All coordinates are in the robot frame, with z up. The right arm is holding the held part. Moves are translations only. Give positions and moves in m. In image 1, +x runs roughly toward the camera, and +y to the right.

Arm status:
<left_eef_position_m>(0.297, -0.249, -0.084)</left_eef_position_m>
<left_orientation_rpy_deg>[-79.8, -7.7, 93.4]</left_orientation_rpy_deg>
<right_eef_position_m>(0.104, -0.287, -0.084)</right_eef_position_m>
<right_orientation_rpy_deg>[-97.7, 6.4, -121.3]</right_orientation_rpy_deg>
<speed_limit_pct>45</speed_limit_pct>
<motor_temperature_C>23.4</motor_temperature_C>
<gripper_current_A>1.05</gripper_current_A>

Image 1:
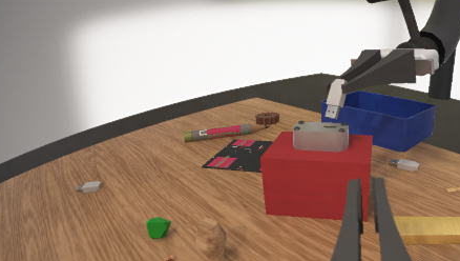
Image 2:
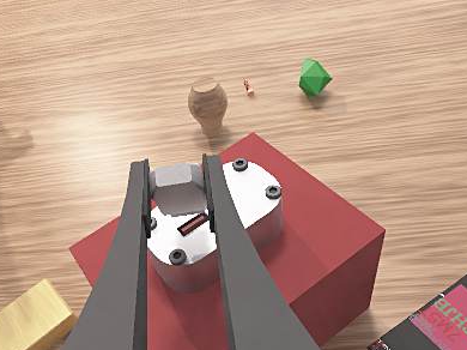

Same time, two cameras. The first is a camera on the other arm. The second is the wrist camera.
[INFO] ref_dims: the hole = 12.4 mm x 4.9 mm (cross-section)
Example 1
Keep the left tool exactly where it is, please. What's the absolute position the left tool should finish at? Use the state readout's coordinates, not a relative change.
(0.297, -0.249, -0.084)
